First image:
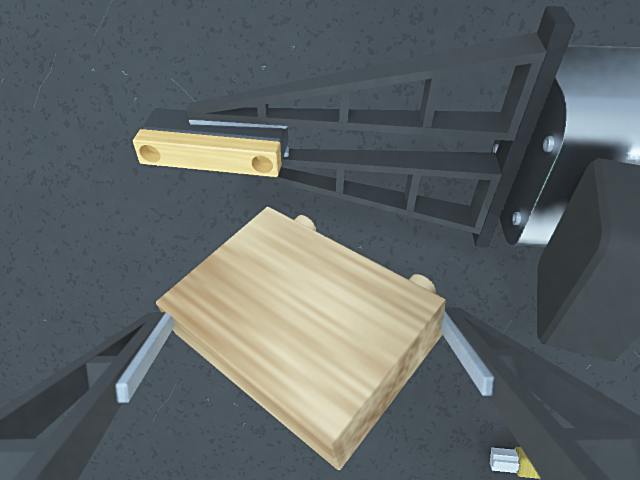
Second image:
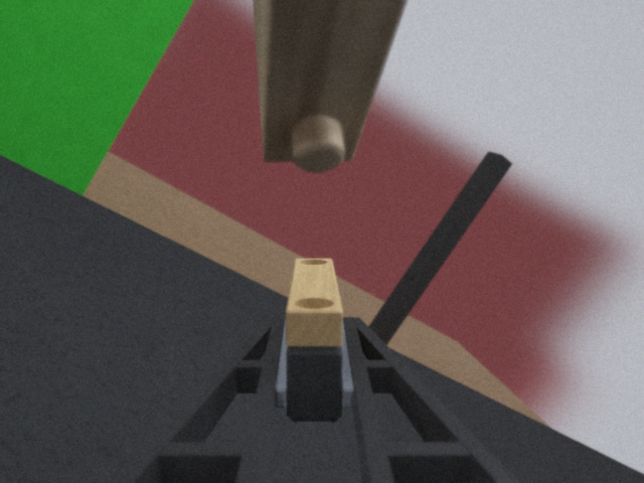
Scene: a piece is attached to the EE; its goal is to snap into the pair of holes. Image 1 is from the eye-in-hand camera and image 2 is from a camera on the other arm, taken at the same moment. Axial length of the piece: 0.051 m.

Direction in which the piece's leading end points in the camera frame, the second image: [0.10, 0.92, -0.39]
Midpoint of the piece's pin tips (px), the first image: (361, 251)
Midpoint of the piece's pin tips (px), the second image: (344, 57)
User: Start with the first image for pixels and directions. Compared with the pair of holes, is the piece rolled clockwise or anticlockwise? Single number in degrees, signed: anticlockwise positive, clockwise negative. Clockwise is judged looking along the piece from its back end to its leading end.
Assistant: +8.3
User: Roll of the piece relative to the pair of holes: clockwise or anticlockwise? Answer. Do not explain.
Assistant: Anticlockwise
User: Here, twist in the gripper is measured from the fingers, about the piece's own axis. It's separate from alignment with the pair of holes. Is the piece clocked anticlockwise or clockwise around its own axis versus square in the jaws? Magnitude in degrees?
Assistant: Anticlockwise, 11.9 degrees
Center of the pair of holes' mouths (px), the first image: (205, 159)
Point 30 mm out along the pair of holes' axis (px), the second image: (313, 156)
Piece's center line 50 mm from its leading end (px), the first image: (242, 375)
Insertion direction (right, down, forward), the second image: [0.00, 0.99, 0.16]
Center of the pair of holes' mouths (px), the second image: (313, 279)
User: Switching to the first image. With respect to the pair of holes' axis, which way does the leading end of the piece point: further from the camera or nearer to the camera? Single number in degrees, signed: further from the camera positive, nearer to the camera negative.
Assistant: -15.3
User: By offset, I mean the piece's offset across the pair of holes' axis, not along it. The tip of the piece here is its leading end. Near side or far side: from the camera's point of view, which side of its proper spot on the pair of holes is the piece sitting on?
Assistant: Near side
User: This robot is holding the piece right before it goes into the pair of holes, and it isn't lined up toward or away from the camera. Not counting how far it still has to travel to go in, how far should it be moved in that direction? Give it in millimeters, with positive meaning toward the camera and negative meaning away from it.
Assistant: -19.1 mm
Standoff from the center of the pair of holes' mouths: 40.1 mm
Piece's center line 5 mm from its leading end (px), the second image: (339, 24)
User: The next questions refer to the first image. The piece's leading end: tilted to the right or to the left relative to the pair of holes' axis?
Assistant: Right
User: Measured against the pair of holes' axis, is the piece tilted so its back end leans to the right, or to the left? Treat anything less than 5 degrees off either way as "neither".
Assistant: Left
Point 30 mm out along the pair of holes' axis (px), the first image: (178, 214)
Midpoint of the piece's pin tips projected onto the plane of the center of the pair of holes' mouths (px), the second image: (341, 390)
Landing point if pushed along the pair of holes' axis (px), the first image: (370, 167)
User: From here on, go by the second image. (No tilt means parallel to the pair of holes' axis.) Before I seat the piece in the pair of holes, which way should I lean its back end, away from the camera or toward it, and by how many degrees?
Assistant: Toward the camera, by 32.0 degrees.
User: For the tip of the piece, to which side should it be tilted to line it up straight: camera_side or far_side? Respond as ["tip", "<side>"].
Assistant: ["tip", "far_side"]
